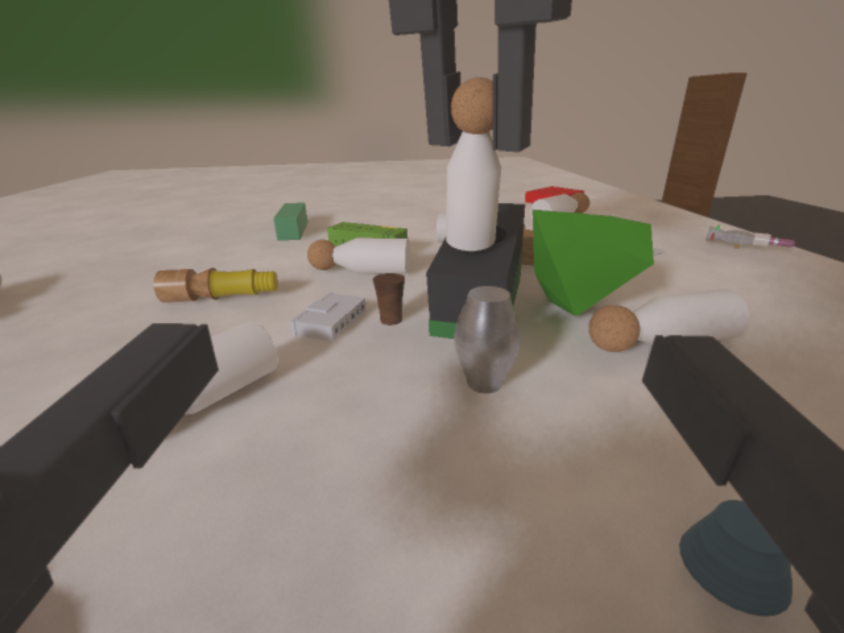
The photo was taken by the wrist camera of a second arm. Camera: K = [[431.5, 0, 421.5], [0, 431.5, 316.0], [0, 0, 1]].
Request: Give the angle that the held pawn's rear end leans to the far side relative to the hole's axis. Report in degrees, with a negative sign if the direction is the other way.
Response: -2
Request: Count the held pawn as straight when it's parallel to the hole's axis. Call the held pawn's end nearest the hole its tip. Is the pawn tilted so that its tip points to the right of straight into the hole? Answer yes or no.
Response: no
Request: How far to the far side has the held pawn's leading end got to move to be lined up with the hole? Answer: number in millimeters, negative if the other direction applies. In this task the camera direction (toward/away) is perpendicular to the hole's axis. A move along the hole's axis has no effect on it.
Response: 15.2
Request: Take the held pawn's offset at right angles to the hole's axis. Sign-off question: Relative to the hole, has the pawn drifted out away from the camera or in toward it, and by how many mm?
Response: In toward the camera, 15.2 mm
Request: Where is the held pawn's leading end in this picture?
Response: (470, 239)
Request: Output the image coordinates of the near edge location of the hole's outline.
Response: (482, 245)
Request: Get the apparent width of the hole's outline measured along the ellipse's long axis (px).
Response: 49
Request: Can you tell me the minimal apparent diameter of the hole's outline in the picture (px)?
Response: 21
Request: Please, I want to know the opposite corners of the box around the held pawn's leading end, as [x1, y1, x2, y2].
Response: [447, 229, 493, 250]
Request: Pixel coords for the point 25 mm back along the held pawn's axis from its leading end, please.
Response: (472, 193)
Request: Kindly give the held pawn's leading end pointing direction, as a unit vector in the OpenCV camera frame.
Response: [0.02, 0.79, 0.61]
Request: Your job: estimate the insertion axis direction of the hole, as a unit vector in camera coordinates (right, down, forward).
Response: [0.07, 0.81, 0.58]
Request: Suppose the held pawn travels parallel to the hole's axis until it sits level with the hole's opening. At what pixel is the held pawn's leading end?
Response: (470, 247)
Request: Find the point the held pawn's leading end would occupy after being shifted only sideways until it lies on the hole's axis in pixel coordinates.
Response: (482, 226)
